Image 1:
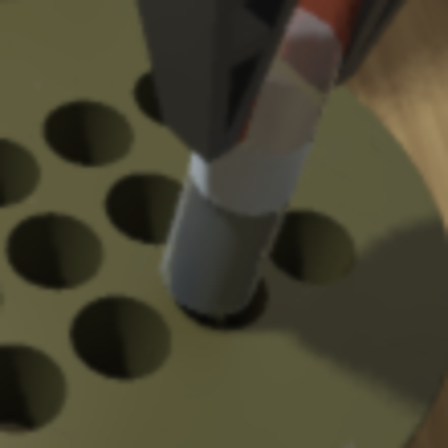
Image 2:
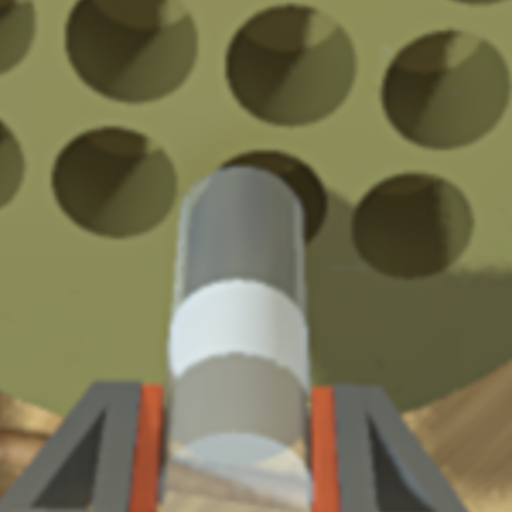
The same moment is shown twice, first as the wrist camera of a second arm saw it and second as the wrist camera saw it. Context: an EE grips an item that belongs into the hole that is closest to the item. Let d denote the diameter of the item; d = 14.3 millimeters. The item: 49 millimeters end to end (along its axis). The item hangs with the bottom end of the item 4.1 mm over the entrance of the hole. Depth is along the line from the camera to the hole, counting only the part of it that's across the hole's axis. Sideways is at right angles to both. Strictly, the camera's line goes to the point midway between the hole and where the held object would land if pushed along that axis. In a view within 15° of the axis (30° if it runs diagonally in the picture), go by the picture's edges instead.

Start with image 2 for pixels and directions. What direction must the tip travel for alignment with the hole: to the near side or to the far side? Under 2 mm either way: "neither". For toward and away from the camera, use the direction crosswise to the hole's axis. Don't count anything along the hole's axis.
neither
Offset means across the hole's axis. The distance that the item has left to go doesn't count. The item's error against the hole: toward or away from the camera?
Toward
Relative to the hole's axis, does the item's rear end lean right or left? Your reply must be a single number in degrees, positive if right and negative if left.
0
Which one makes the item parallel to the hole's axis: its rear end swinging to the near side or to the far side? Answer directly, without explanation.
near side
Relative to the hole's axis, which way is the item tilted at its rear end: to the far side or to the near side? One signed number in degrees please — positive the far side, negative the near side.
2
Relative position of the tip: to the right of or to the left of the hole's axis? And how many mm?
left, 2.8 mm
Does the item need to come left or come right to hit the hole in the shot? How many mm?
Right, 2.8 mm
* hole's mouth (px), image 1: [219, 290]
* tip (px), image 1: [207, 278]
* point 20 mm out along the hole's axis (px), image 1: [245, 203]
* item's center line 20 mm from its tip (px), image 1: [236, 192]
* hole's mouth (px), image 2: [265, 205]
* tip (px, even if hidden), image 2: [241, 215]
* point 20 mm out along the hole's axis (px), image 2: [265, 294]
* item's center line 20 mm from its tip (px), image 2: [239, 313]
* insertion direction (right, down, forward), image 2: [-0.02, -0.58, 0.81]
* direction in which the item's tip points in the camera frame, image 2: [-0.02, -0.61, 0.79]
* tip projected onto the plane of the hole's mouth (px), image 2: [241, 199]
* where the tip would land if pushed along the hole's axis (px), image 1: [202, 295]
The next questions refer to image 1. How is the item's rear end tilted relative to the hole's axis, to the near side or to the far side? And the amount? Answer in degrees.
near side, 1°
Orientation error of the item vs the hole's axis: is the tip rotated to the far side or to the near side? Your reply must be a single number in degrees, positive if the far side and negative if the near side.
1
